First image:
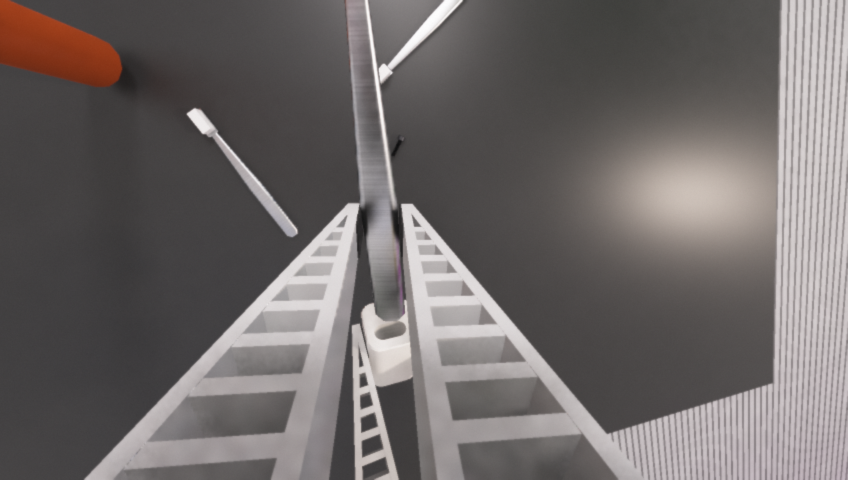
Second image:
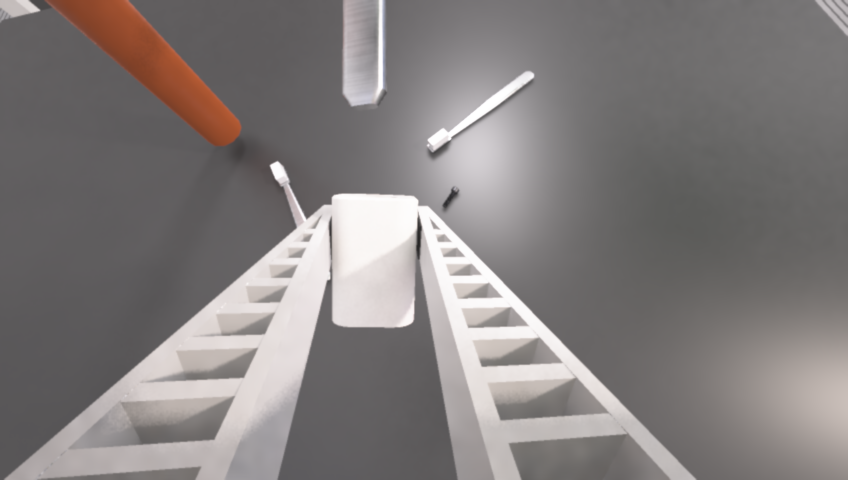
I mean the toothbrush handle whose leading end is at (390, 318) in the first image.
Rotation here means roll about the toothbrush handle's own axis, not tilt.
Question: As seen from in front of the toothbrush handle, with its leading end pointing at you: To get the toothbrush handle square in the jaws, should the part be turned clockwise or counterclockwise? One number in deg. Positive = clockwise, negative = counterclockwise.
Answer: 8.0
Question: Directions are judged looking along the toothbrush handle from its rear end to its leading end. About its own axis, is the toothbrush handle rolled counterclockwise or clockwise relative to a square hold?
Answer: clockwise
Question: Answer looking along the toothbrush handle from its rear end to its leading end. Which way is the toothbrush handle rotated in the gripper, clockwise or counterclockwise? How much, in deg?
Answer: 8.0° clockwise
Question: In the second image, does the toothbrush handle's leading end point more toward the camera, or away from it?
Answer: toward
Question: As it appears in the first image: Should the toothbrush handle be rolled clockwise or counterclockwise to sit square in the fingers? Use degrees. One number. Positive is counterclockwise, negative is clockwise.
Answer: 8.0
